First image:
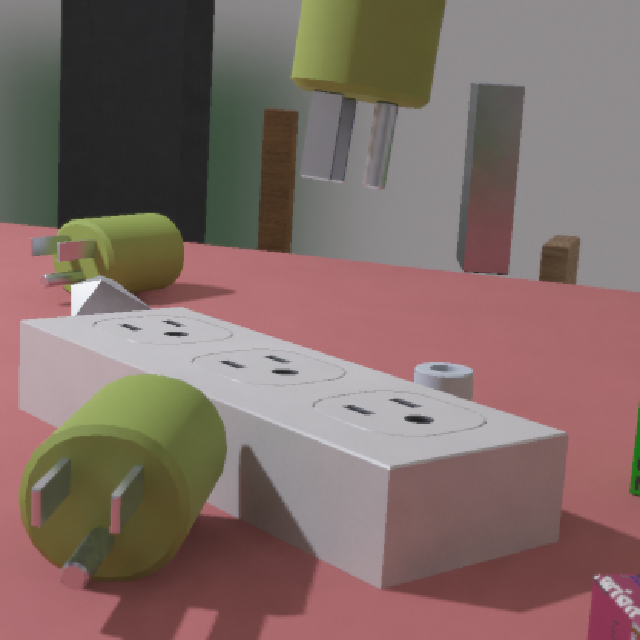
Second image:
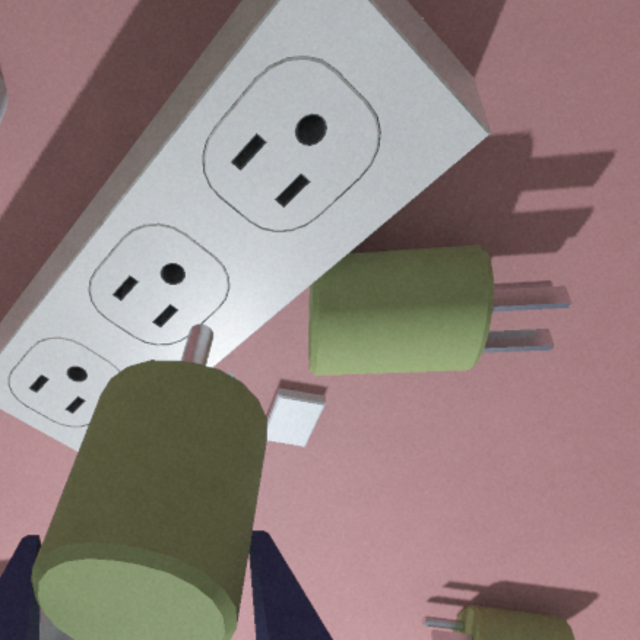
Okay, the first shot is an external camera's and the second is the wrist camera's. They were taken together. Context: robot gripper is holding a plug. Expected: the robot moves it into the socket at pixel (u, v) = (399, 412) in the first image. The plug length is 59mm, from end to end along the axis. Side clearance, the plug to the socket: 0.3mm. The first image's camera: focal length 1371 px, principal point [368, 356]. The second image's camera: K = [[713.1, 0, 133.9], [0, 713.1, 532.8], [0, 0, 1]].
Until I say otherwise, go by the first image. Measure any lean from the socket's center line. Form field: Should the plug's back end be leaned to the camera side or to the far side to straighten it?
The back end should be leaned 5° to the camera side.
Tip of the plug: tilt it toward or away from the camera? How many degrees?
Away, 5°
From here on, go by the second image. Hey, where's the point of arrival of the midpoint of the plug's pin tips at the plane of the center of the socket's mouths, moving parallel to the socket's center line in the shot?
[213, 226]
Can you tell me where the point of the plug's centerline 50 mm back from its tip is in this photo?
[143, 566]
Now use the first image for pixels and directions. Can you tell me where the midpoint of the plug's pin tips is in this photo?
[346, 183]
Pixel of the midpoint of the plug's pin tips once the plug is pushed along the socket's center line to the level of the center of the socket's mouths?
[333, 387]
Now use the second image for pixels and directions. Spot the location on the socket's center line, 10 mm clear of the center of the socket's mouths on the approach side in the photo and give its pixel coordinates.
[288, 179]
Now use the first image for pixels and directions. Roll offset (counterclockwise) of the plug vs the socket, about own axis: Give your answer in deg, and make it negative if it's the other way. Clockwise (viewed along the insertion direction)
37
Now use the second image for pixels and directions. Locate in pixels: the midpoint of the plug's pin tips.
[199, 359]
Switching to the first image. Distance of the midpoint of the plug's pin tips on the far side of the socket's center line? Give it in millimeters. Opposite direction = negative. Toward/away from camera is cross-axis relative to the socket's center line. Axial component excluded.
17.1
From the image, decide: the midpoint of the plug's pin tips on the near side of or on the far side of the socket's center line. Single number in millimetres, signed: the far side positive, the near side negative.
17.1
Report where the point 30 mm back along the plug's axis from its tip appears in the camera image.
[369, 37]
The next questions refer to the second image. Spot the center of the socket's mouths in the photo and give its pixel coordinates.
[288, 152]
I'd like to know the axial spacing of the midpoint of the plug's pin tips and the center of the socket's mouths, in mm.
43.6 mm
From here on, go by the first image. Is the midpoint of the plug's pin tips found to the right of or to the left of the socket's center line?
left
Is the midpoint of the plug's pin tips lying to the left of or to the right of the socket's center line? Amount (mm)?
left, 14.1 mm
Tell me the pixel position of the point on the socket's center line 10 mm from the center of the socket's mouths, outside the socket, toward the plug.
[402, 364]
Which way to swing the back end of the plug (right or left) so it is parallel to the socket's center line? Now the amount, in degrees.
left, 5°
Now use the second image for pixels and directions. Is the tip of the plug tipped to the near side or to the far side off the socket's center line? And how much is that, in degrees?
far side, 5°
